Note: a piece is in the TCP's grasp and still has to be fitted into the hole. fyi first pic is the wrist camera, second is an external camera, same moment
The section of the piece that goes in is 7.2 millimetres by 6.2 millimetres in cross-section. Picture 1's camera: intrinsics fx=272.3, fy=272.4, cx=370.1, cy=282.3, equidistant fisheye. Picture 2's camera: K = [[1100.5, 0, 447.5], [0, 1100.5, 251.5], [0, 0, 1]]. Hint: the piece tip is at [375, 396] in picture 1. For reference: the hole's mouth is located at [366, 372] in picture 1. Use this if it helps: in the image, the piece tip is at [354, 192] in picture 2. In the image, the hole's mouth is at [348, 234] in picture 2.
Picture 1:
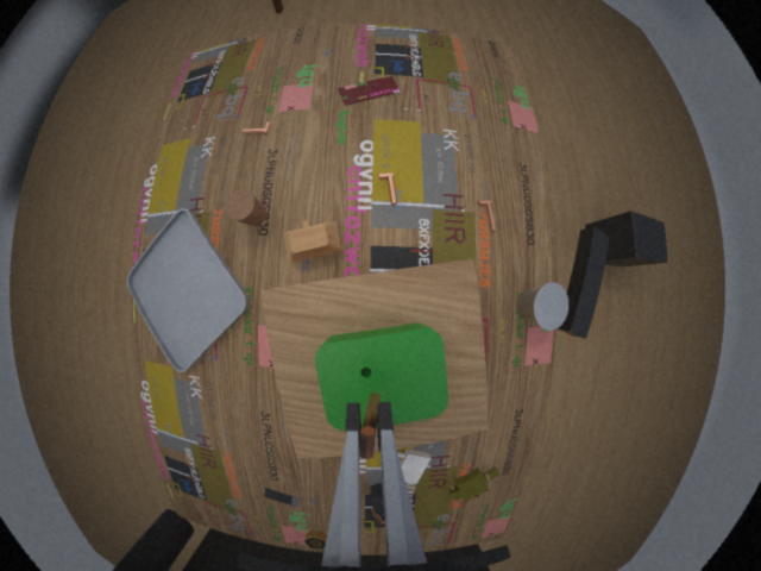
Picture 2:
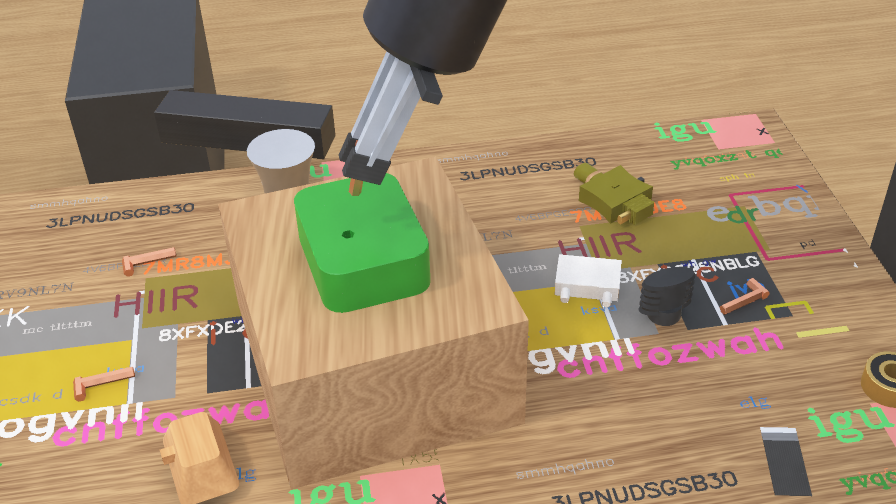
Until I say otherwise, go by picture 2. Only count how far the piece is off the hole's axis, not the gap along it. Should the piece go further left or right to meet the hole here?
left

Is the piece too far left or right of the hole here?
right

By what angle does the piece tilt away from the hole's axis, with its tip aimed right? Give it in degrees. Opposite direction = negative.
-11

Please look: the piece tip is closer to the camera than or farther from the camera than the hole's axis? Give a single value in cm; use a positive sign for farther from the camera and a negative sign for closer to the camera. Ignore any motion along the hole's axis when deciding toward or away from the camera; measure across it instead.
0.56

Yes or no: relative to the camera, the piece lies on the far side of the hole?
Yes
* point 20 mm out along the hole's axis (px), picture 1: [365, 382]
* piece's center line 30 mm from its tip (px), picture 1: [368, 430]
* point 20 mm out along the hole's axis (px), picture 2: [345, 207]
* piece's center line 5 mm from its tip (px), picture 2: [355, 186]
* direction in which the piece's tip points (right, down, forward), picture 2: [-0.18, 0.68, 0.71]
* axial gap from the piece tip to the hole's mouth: 2.52 cm
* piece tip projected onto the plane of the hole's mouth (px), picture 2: [358, 227]
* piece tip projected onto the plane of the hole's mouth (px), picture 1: [374, 381]
